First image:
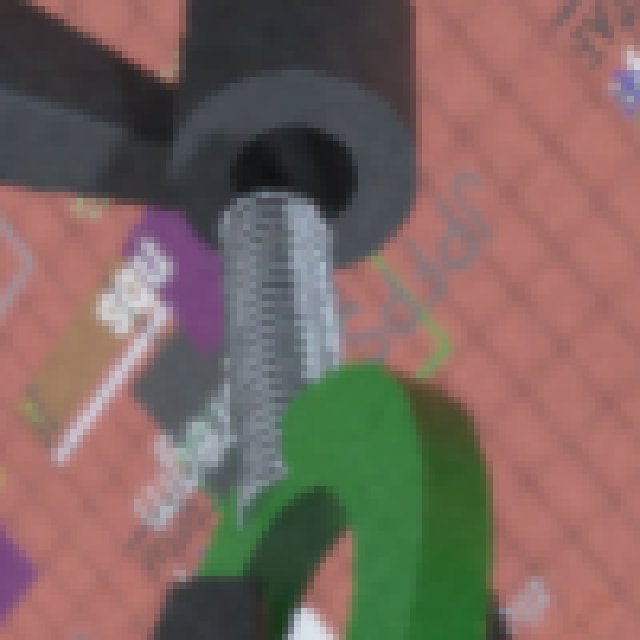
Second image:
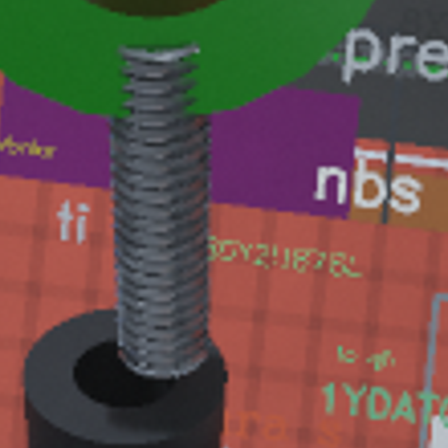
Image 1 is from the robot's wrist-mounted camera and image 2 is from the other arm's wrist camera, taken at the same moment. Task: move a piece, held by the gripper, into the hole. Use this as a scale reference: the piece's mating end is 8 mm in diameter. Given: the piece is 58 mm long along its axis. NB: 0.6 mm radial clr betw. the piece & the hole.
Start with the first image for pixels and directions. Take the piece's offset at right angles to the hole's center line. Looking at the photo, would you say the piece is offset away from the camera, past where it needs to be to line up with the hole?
Yes

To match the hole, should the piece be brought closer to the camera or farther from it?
Closer

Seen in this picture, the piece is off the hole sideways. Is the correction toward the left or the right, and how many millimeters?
Toward the right, 1.5 mm

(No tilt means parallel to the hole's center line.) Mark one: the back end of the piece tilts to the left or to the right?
right
